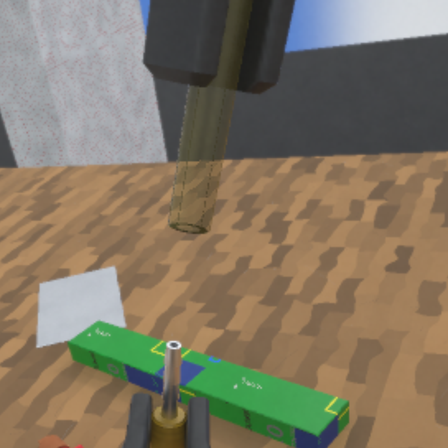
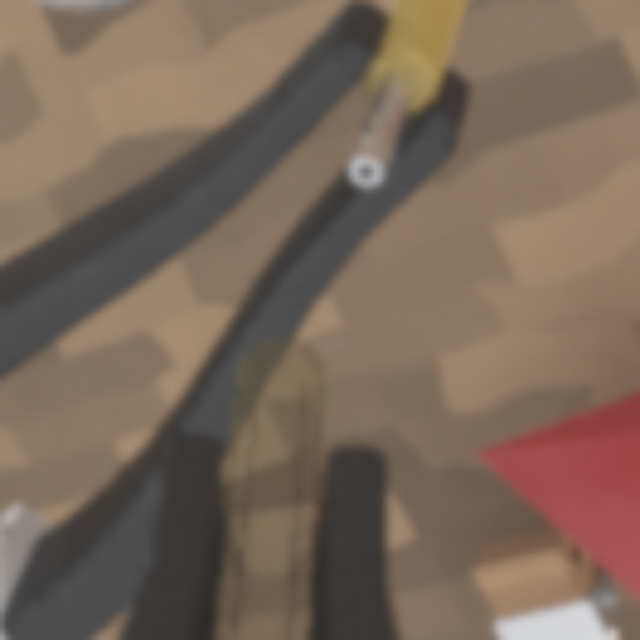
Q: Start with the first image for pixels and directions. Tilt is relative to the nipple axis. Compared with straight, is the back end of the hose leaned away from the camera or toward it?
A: Away from the camera

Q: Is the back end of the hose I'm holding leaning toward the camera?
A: No.

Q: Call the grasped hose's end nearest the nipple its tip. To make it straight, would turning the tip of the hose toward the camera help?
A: No

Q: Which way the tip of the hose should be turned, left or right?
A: It should be turned to the right.

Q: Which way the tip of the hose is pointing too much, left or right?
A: It points too much to the left.

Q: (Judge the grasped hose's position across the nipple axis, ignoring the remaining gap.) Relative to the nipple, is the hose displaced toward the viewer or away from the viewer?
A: Toward the viewer

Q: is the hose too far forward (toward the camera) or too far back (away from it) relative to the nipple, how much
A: too far forward, 5 mm

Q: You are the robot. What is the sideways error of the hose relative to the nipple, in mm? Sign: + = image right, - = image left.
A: +1 mm
